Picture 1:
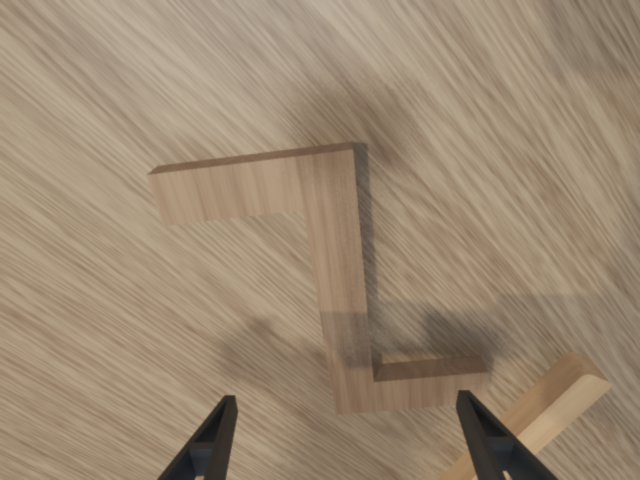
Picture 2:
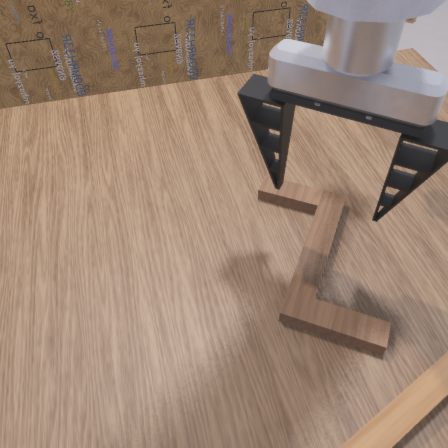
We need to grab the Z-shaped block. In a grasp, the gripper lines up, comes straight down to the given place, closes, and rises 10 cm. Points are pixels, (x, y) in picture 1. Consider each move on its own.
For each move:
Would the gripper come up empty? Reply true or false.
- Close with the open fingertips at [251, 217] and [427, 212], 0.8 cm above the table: true
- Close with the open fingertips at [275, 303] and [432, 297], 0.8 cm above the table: false
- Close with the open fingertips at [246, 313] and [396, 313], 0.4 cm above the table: false
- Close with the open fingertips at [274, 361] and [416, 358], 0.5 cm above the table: false
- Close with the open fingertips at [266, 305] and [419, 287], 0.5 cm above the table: false
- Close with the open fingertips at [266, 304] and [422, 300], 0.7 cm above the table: false
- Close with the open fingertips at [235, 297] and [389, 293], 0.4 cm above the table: false
